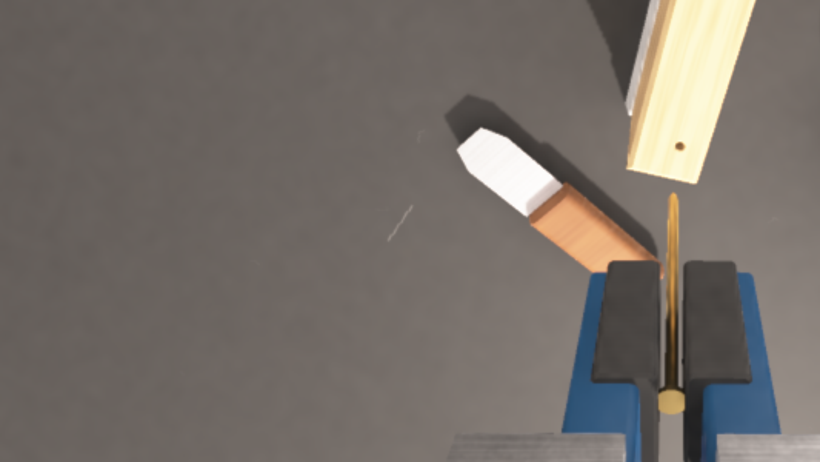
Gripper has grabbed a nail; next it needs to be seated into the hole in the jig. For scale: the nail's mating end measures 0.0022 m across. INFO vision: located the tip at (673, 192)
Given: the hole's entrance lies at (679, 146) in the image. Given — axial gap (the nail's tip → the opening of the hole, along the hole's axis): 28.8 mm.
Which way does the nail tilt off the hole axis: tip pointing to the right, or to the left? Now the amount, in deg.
right, 1.1 degrees
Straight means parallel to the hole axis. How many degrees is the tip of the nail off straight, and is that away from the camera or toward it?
1.7°, away from the camera
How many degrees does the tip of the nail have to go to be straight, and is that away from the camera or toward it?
1.7°, toward the camera
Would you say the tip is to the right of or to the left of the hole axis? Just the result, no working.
left
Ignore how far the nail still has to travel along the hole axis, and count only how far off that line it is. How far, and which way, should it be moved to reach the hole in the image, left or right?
2 mm right
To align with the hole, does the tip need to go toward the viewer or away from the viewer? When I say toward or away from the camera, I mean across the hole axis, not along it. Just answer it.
away
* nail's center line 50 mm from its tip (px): (671, 338)
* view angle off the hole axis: 26.3 degrees
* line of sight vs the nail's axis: 28.5 degrees
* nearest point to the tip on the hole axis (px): (682, 201)
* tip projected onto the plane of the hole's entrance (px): (671, 138)
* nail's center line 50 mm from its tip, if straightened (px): (678, 345)
